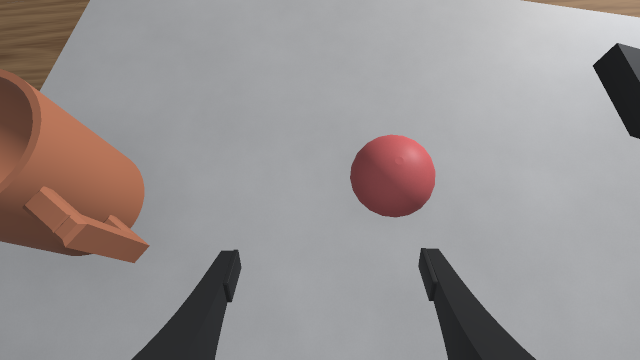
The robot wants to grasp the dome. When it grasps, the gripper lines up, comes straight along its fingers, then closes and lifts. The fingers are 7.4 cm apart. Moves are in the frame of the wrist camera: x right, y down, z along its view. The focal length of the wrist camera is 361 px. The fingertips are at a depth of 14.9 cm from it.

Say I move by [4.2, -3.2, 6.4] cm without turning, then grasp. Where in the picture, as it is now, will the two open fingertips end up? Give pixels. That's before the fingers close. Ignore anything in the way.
[334, 180] and [459, 179]

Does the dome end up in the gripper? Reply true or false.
false

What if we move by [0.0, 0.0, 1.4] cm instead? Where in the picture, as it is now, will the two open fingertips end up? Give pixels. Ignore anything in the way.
[247, 251] and [410, 249]
